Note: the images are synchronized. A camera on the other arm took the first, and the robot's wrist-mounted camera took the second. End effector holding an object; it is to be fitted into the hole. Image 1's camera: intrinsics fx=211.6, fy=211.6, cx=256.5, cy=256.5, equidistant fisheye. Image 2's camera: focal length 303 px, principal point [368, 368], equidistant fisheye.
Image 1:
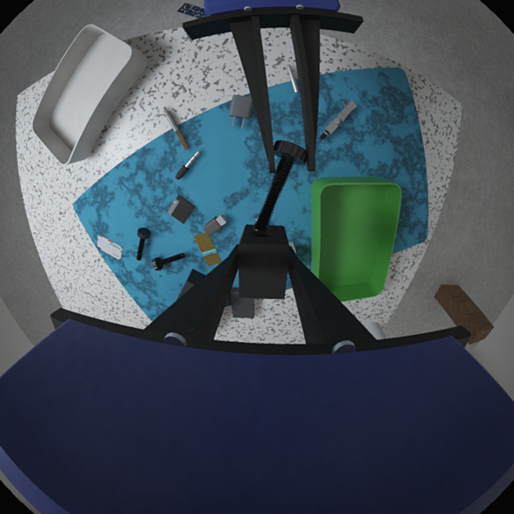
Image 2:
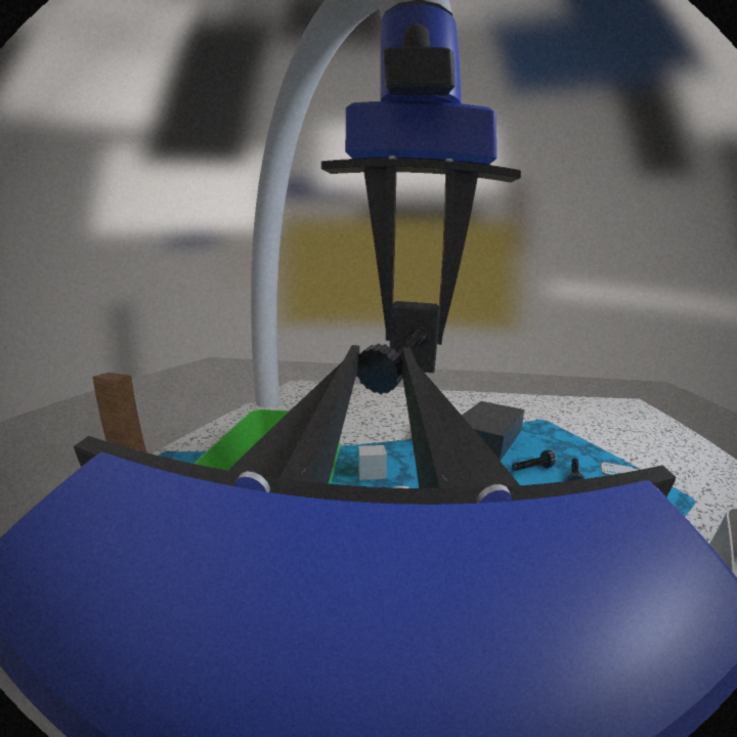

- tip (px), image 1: [259, 230]
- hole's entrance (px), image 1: [261, 233]
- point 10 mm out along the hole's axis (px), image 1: [261, 219]
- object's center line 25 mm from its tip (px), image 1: [272, 196]
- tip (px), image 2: [419, 333]
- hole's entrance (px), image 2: [416, 339]
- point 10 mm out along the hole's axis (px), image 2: [416, 342]
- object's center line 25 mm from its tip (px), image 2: [404, 346]
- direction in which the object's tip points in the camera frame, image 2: [0.48, -0.40, 0.78]
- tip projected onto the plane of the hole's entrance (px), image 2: [419, 332]
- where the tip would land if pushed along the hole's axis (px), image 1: [259, 235]

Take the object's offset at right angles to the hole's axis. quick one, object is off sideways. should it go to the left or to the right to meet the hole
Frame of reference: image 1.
to the right

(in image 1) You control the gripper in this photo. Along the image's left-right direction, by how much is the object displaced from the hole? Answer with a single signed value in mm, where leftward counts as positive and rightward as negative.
+1.6 mm

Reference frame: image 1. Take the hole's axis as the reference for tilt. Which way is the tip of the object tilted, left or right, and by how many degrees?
Left, 19.5 degrees

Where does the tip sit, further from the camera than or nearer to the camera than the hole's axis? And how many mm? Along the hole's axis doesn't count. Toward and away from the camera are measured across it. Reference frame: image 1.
4.7 mm nearer

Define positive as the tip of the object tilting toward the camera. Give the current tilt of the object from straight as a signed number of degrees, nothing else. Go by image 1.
9.6

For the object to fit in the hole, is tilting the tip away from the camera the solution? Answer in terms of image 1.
Yes
